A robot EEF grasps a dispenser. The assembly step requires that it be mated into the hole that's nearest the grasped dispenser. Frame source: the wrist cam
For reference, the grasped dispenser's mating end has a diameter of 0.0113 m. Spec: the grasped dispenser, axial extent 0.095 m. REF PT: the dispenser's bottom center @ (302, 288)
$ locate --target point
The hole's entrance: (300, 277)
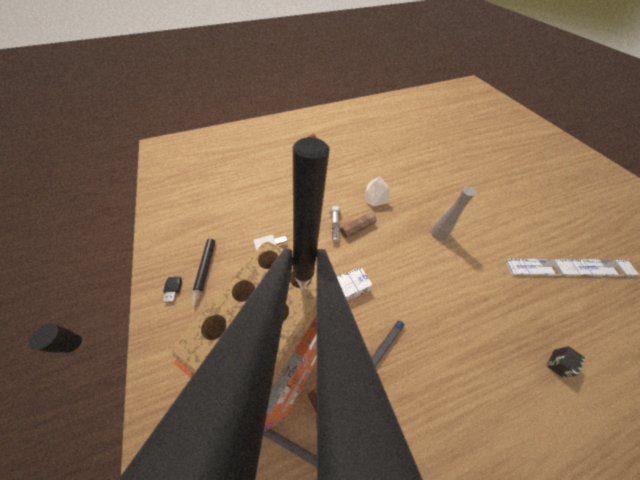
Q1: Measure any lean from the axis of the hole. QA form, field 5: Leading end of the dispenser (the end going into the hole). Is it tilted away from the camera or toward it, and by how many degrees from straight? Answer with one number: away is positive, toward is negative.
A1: -5°
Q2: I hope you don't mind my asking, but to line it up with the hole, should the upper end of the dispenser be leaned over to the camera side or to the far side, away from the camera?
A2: Camera side
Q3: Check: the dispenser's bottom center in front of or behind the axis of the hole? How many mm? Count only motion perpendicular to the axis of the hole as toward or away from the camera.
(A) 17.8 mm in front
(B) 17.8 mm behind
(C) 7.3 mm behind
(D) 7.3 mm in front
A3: D
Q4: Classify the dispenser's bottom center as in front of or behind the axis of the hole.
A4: In front
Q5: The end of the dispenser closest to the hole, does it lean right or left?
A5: It leans left.
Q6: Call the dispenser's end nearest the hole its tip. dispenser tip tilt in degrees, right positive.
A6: -5
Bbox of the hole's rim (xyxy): [289, 267, 311, 288]
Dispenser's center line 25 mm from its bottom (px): (304, 265)
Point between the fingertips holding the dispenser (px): (304, 257)
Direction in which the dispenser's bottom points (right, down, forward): [-0.07, 0.63, 0.77]
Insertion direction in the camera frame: [0.00, 0.56, 0.83]
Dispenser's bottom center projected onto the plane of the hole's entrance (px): (302, 288)
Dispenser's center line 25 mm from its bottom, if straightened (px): (300, 269)
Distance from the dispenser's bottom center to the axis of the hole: 7.3 mm
